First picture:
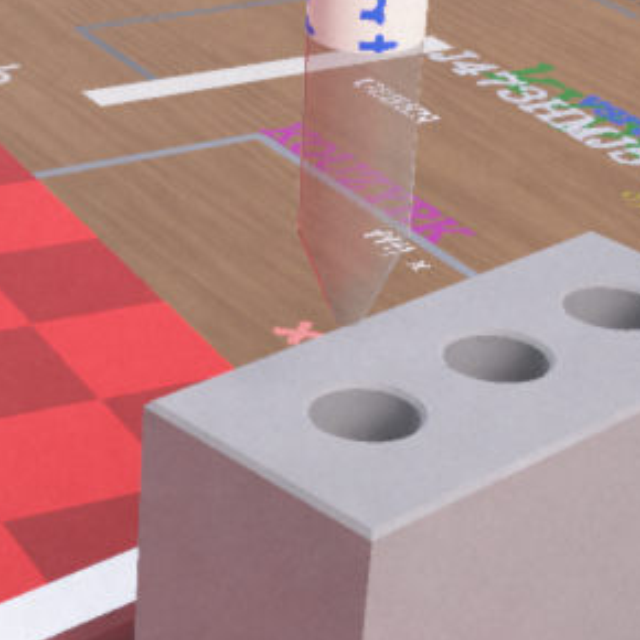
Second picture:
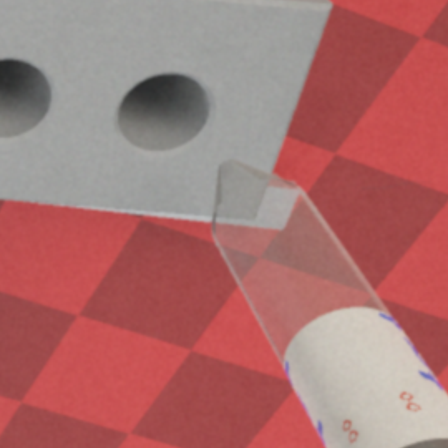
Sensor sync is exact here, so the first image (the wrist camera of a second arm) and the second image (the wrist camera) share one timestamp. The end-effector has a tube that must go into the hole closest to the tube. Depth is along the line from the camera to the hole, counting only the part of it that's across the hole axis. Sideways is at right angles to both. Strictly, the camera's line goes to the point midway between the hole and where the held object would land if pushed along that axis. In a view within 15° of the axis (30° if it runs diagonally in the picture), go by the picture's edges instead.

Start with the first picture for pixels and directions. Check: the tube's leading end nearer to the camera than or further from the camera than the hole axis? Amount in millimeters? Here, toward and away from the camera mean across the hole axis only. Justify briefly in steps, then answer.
The first picture: tip at x=348, y=320, hole at x=365, y=410
The second picture: tip at x=229, y=168, hole at x=164, y=115
Let g be the gap along the axis, d the offset away from the first picture's camera, and s the offset to the right in the first picture
s ≈ -2.5 mm
In the first picture it looks 8.8 mm out along the axis: 0.88 g + 0.48 d = 8.8
In the second picture it looks 3.9 mm across the axis (right is positive): -0.99 d - 0.12 s = 3.9
Solving: g = 12.0 mm, d = -3.6 mm
Final answer: nearer, 3.6 mm
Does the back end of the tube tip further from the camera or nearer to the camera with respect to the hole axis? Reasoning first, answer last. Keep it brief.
If it were straight, the tube would be seen about 64° from end-on
It's seen about 62° from end-on
Its back end leans 64 - 62 = 2° nearer to the camera, so its tip points further from the camera
Final answer: nearer
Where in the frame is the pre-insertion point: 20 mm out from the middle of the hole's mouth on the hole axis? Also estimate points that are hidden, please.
x=381, y=235
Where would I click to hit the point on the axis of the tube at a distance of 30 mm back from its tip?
x=365, y=36
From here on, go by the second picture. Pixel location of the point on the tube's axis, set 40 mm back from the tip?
x=391, y=431
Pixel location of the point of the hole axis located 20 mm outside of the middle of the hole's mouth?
x=211, y=209
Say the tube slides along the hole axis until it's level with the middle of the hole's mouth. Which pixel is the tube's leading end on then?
x=199, y=114
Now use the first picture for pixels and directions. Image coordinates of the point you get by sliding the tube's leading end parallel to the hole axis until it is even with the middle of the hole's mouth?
x=339, y=425
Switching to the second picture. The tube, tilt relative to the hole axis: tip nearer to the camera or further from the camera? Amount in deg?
nearer, 1 deg
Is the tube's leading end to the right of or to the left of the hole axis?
right
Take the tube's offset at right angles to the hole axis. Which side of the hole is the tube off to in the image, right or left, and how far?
Right, 3.9 mm
